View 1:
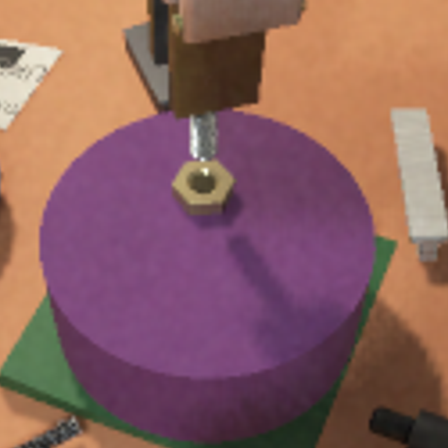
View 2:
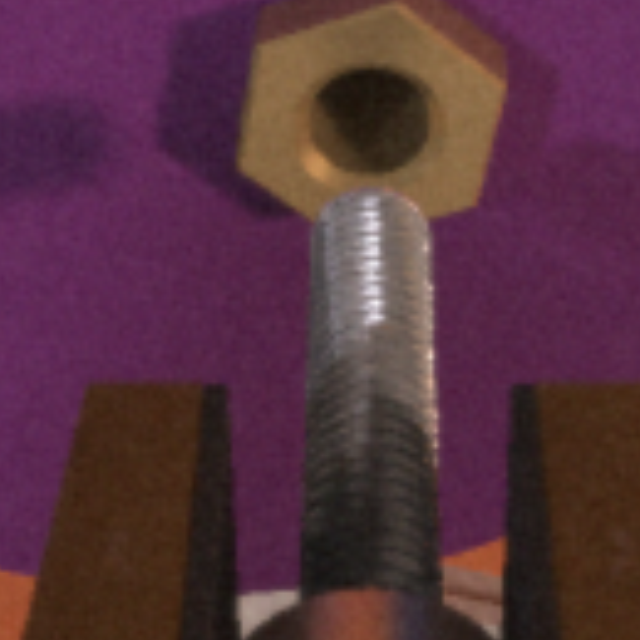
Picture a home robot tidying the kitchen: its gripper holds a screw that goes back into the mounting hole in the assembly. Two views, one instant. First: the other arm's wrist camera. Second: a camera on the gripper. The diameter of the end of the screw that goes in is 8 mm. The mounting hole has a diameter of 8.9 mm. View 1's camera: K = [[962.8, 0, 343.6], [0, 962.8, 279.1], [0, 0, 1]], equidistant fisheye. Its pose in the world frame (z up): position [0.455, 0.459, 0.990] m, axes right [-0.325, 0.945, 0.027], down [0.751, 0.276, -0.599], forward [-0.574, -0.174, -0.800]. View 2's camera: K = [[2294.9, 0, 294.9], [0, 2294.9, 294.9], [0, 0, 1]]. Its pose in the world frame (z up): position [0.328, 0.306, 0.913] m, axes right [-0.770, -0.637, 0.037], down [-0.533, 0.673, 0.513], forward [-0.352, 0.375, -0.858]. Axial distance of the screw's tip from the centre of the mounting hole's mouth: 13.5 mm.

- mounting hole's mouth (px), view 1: (203, 181)
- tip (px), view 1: (203, 152)
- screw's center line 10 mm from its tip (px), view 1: (203, 130)
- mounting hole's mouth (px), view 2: (369, 130)
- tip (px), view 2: (370, 234)
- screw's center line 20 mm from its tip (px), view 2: (370, 421)
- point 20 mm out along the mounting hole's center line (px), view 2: (369, 291)
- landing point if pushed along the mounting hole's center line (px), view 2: (370, 128)
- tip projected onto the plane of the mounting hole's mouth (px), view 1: (203, 181)

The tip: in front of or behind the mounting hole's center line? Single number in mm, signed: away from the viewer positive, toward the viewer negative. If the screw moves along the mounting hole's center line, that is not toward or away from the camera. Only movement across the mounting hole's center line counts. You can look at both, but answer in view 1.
0.0
